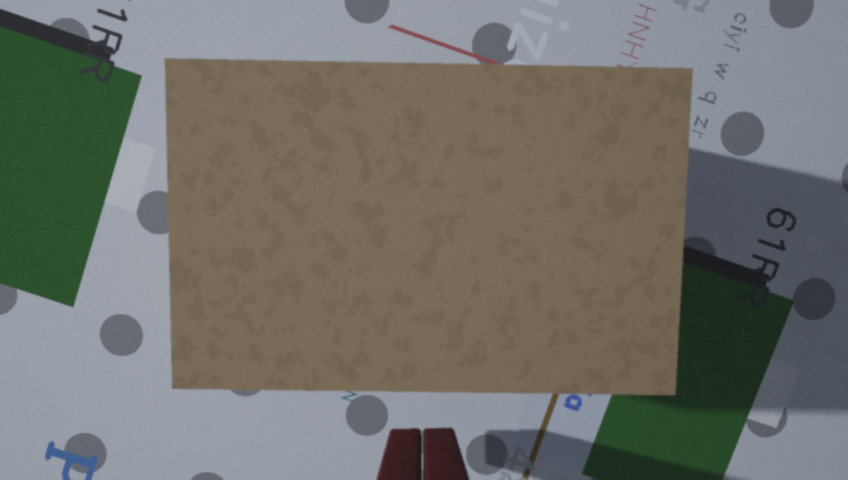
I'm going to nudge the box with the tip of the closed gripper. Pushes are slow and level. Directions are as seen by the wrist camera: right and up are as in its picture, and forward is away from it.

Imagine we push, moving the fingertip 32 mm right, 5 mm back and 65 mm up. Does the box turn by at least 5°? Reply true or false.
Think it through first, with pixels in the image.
The push goes from [422, 447] to [539, 214].
In the image, it goes mostly up.
The center of mass is at [424, 221].
The push's line passes right of the center of mass.
Pushing up, right of the center of mass, turns it counterclockwise.
Answer: true

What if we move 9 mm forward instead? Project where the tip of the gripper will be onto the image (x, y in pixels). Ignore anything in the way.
[422, 435]

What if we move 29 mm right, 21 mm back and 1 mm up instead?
[539, 475]

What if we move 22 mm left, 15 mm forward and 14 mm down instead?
[351, 474]

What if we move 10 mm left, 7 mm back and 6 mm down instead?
[386, 478]
